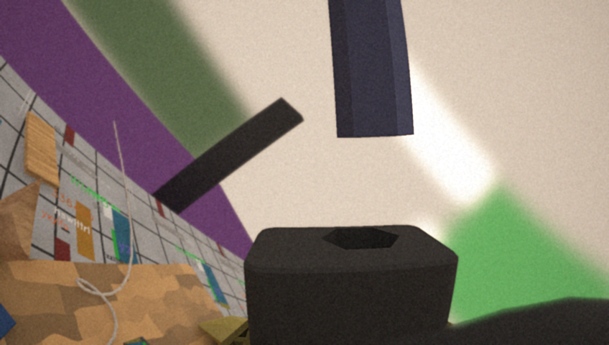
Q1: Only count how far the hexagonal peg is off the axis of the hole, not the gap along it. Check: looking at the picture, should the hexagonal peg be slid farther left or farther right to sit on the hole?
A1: Farther left

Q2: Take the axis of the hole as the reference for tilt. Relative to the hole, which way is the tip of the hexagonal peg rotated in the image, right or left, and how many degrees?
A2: Right, 2.5 degrees

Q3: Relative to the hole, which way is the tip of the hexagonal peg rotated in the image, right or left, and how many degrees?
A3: Right, 2.5 degrees

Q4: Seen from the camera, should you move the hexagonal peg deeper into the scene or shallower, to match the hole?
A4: Shallower
